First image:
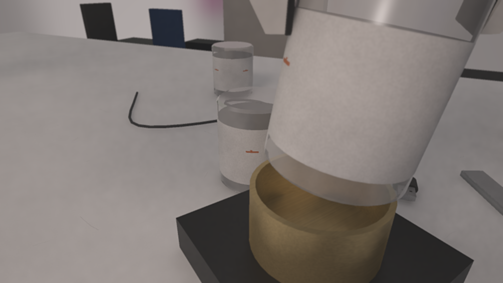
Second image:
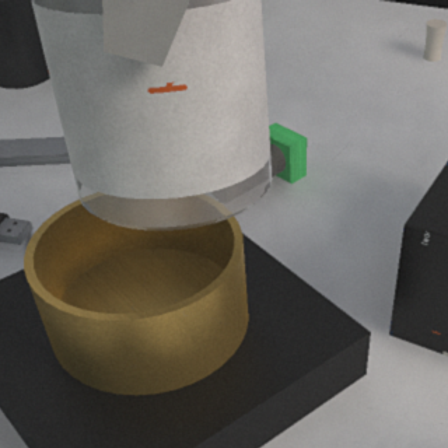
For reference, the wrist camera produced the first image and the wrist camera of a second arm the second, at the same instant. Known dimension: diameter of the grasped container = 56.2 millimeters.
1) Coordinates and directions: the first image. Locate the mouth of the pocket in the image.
(320, 184)
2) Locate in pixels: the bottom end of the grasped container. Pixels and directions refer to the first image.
(331, 164)
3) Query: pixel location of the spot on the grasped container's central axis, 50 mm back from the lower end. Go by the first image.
(374, 36)
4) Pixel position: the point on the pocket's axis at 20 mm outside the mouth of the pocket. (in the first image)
(325, 147)
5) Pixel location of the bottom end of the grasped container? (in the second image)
(177, 188)
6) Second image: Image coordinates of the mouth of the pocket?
(135, 245)
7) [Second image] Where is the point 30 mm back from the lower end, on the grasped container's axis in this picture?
(162, 86)
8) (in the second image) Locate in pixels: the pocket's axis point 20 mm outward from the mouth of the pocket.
(124, 192)
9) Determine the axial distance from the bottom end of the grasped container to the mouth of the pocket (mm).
20.7 mm
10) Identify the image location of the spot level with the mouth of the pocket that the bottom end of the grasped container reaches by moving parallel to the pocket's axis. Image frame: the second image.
(185, 243)
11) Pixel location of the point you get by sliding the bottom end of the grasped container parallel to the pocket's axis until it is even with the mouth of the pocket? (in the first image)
(325, 205)
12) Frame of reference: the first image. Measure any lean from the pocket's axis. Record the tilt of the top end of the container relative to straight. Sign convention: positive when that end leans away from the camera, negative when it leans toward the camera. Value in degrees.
4°
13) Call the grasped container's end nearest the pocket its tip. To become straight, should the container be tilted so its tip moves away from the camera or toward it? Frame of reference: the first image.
It should be tilted so its tip moves away from the camera.
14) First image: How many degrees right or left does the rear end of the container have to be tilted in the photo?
9° left.
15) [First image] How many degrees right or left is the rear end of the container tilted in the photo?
9° right.
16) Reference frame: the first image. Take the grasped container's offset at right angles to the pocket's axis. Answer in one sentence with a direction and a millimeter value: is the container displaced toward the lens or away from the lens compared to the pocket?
It is displaced 15.4 mm toward the lens.
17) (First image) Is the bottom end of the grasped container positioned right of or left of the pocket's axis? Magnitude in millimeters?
Right, 3.6 mm
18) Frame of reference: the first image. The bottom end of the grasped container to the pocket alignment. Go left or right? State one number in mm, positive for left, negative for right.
+3.6
